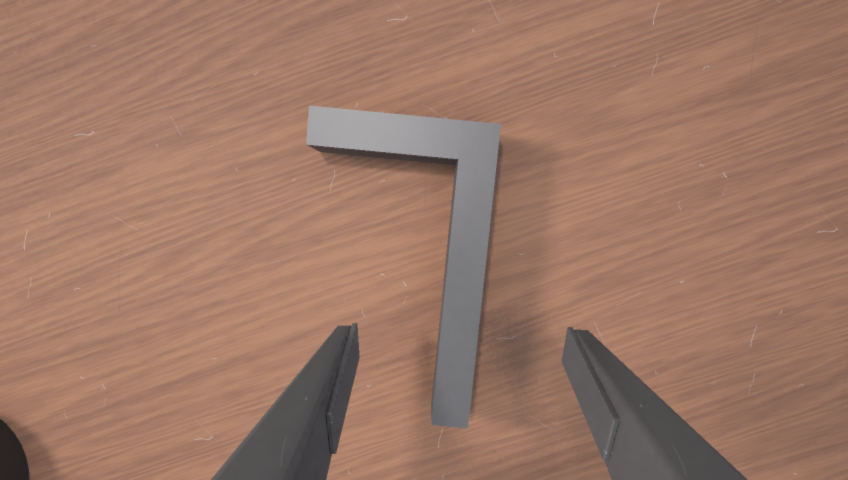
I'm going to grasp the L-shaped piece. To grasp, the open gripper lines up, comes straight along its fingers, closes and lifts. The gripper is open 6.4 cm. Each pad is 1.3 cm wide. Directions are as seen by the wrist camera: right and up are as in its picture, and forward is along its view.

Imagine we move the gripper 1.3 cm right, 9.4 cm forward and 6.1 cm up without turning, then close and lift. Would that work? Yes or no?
Yes

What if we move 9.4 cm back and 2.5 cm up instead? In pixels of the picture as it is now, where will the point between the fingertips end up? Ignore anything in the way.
(560, 316)

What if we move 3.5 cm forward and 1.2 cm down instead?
(454, 349)

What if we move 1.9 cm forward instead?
(456, 330)

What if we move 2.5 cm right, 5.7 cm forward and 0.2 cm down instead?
(505, 315)
